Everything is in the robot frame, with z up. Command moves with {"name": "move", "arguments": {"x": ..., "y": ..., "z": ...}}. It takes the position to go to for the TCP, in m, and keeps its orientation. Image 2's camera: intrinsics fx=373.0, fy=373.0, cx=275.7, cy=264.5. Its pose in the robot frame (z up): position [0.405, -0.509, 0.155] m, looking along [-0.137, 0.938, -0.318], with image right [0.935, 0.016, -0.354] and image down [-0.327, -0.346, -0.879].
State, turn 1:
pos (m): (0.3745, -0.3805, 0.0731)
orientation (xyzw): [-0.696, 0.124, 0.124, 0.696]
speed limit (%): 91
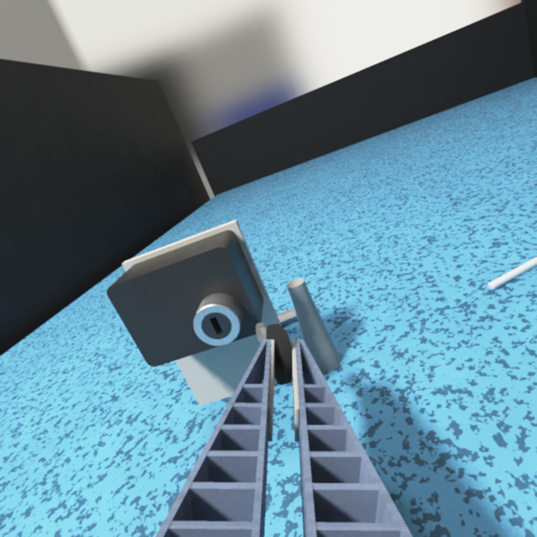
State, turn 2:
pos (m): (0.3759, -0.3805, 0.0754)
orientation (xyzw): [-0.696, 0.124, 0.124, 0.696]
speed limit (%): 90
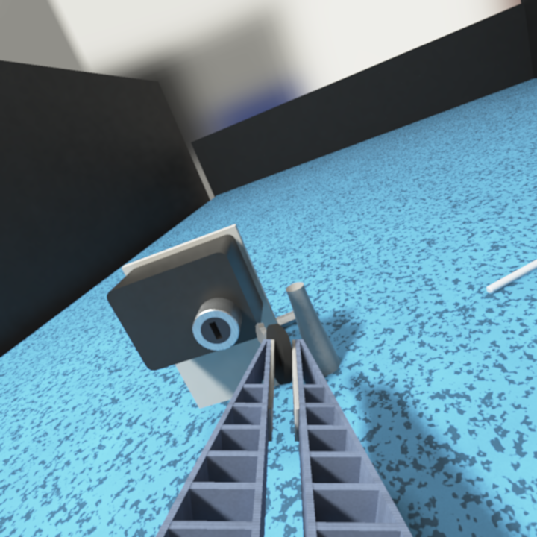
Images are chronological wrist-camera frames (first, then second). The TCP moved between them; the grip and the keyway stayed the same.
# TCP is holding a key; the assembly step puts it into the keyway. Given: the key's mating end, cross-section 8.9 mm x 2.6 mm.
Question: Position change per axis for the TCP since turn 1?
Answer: (0.0014, 0.0000, 0.0023)
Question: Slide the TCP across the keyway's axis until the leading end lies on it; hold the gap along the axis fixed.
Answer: {"name": "move", "arguments": {"x": 0.3552, "y": -0.3805, "z": 0.0799}}
